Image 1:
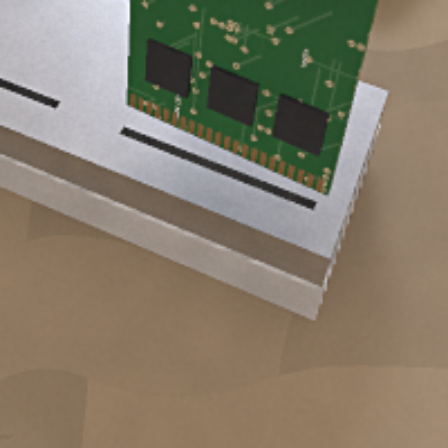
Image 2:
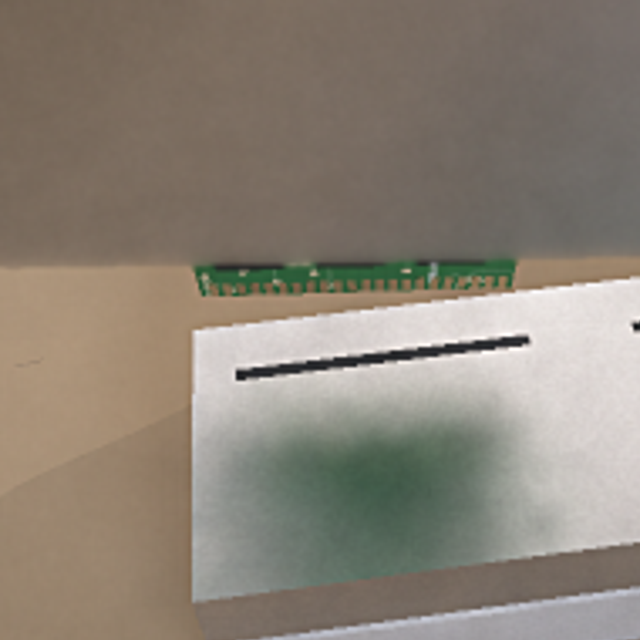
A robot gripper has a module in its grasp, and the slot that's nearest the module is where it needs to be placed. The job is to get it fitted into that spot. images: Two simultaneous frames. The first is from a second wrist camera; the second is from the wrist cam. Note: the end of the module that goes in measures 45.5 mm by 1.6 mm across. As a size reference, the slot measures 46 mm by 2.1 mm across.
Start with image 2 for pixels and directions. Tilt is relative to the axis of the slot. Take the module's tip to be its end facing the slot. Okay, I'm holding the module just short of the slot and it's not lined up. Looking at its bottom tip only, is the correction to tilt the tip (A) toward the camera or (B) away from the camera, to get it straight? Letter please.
A
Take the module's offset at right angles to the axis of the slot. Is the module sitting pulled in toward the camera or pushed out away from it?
Pushed out away from the camera, 2.7 mm.
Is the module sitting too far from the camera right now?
Yes
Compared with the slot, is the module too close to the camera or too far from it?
Too far
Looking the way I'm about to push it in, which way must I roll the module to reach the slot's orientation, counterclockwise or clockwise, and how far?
Counterclockwise, 5°.
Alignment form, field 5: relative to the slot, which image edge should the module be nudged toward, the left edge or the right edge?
Right edge
